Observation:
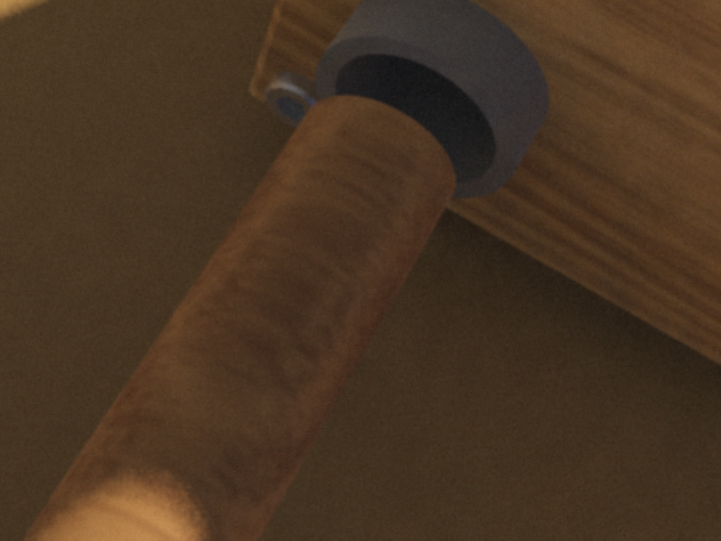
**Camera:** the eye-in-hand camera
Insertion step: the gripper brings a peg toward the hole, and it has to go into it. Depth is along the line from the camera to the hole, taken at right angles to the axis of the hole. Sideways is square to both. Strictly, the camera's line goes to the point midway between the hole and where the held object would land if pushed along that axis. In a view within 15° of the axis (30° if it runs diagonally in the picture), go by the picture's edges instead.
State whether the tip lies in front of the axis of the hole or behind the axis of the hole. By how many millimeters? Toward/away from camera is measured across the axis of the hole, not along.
in front, 0.7 mm
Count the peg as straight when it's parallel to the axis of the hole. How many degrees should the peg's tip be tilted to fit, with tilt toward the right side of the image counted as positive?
2°
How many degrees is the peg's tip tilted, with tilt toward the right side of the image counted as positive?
-2°
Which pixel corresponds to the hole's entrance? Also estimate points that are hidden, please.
(414, 119)
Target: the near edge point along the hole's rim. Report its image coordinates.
(443, 76)
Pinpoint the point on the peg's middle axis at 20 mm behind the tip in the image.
(265, 340)
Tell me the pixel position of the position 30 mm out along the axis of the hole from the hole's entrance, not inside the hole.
(235, 395)
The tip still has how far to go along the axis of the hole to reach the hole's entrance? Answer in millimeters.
5.4 mm
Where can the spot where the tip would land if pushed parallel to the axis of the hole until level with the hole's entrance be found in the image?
(408, 110)
